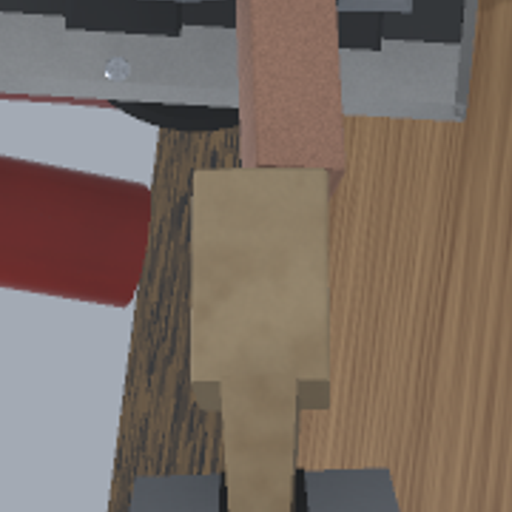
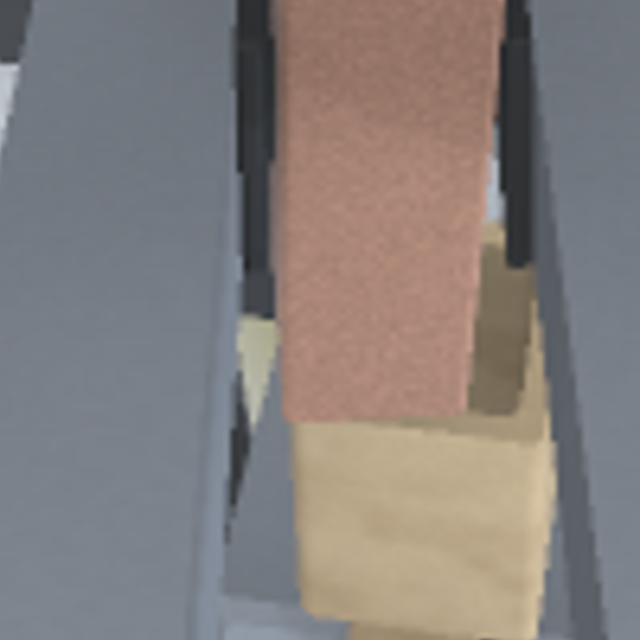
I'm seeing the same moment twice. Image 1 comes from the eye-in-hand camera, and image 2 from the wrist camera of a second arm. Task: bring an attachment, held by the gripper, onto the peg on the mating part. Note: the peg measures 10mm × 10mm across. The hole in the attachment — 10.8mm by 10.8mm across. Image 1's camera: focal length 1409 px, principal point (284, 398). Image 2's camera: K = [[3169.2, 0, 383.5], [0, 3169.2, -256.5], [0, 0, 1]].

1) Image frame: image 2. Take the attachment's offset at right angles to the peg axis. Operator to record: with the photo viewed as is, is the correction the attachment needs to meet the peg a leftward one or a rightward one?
Leftward
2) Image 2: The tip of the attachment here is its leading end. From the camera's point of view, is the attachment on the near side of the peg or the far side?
The far side.
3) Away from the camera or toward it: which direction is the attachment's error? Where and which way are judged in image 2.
Away from the camera.
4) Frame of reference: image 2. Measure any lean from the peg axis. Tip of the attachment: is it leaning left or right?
Left.
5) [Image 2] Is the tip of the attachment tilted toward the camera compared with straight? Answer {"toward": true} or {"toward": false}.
{"toward": false}
